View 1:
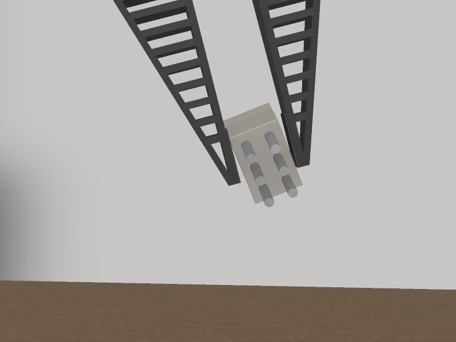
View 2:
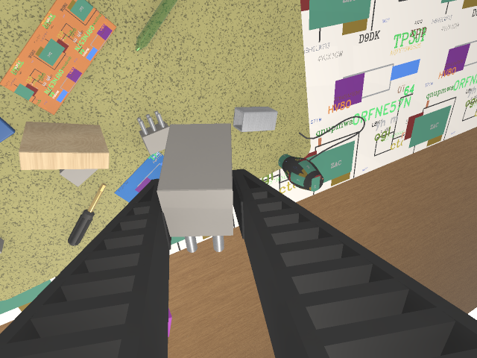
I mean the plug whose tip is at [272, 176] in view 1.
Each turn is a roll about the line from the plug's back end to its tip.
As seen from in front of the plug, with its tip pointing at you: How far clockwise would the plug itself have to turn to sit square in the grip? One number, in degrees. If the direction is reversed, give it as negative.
+8
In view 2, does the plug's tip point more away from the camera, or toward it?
away
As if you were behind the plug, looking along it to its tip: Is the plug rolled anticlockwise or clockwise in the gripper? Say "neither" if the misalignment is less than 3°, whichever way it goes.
clockwise
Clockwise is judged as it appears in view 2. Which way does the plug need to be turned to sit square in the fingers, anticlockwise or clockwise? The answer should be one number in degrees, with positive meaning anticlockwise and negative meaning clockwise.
+8
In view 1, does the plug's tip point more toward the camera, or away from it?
toward
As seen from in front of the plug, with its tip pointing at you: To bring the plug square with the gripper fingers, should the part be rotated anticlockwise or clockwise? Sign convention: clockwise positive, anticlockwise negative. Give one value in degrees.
+8
